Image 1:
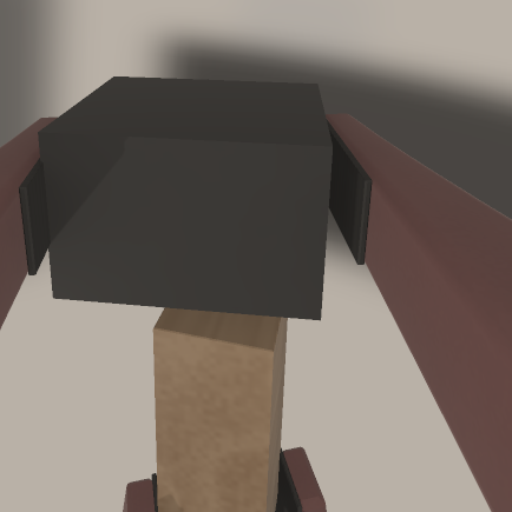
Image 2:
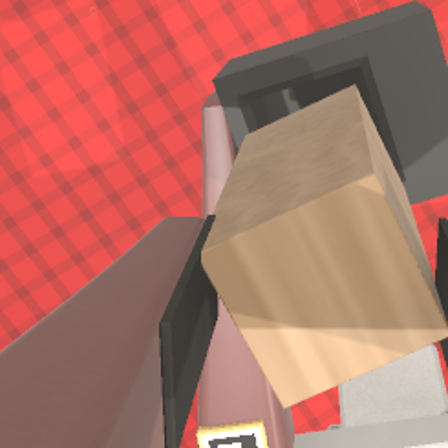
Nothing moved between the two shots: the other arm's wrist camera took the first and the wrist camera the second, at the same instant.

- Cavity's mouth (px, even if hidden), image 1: (228, 248)
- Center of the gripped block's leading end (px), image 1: (226, 299)
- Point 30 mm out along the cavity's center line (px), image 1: (227, 362)
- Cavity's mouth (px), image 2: (322, 139)
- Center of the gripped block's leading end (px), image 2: (326, 162)
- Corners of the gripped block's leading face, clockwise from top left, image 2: (245, 135), (354, 83), (404, 188), (299, 236)
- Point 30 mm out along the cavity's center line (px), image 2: (321, 177)
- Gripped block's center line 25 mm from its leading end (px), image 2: (326, 198)
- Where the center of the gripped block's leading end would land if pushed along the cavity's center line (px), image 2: (326, 149)
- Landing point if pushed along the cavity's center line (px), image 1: (227, 254)
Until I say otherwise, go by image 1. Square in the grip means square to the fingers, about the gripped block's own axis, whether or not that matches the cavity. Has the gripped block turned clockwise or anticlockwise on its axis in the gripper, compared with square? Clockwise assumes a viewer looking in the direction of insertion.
Anticlockwise
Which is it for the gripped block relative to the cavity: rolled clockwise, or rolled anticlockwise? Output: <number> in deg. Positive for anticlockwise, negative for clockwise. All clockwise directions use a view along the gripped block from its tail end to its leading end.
8
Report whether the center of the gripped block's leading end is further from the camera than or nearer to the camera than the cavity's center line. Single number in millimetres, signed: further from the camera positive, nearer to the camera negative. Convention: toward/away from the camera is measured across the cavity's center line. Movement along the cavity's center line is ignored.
-2.3
